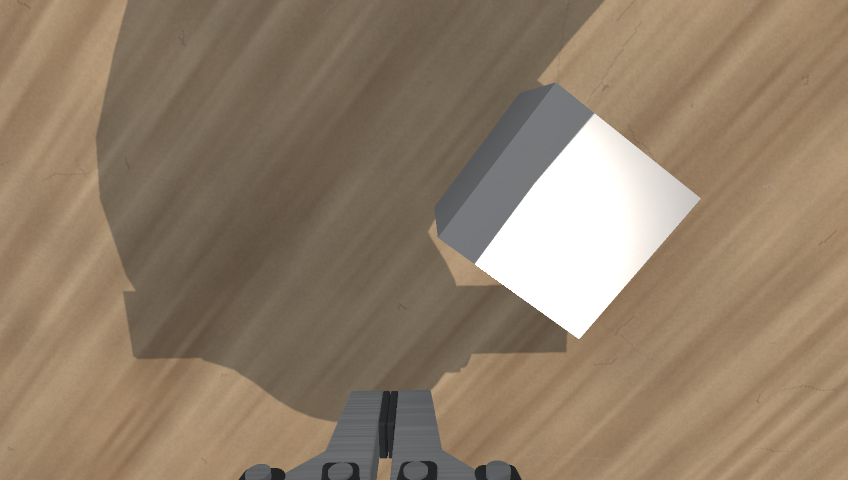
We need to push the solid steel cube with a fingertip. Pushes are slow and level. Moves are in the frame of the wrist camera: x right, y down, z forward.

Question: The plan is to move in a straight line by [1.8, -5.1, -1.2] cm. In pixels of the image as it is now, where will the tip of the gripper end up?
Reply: [468, 199]

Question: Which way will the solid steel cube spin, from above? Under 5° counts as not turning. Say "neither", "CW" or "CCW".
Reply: CW
